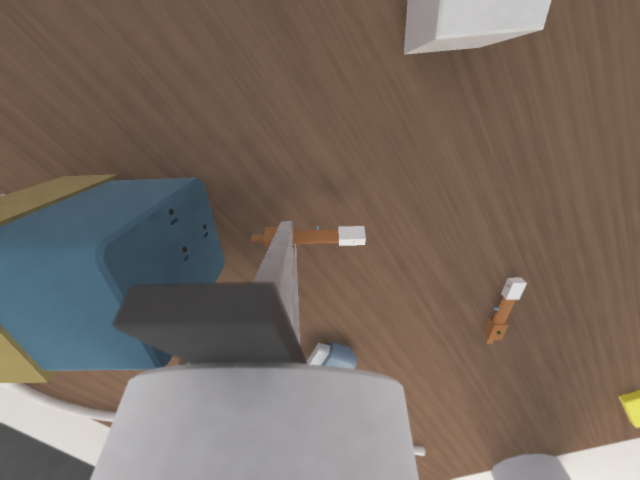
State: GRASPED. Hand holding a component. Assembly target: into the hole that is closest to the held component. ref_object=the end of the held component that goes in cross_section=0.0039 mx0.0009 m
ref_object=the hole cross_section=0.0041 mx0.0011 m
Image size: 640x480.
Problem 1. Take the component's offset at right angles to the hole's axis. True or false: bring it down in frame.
False

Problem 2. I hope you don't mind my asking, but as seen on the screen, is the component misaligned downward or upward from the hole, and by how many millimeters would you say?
Downward, 2.1 mm
